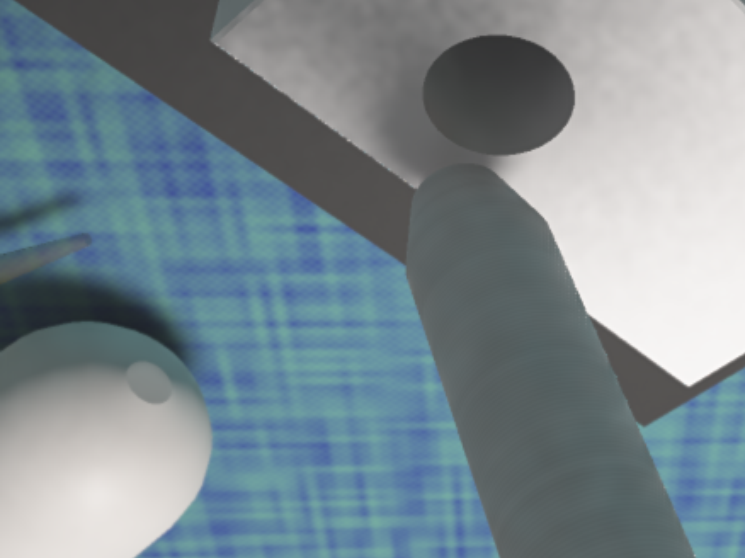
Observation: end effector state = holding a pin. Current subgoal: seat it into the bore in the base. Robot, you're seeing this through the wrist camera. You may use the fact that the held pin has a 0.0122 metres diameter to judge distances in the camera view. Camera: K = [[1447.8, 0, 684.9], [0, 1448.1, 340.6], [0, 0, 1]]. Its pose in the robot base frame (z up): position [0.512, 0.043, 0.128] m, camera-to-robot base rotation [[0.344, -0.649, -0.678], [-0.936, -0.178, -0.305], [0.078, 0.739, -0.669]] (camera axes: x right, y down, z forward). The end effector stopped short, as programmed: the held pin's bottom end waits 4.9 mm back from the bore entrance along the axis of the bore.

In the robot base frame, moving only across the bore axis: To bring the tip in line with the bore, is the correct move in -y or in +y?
-y
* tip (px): (458, 201)
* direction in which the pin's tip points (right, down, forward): [-0.34, -0.69, 0.64]
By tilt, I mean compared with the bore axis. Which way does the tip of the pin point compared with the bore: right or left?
Left
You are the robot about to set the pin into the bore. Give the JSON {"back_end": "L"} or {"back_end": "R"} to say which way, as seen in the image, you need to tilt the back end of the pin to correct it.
{"back_end": "L"}
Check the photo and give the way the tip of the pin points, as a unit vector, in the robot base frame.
[-0.11, 0.25, -0.96]
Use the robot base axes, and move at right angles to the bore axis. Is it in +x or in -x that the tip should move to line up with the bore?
+x
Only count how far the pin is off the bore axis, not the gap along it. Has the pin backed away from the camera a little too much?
Yes
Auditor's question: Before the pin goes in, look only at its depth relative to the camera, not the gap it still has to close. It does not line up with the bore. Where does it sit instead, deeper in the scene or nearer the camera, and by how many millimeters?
Deeper in the scene, 7 mm
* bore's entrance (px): (499, 97)
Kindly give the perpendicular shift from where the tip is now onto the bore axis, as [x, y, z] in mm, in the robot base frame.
[7.8, -1.4, 0.0]
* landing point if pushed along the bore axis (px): (460, 162)
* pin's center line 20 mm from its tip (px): (523, 368)
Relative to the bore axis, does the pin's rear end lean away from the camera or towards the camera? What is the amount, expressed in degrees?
towards, 3°
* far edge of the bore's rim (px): (496, 155)
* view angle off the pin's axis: 42°
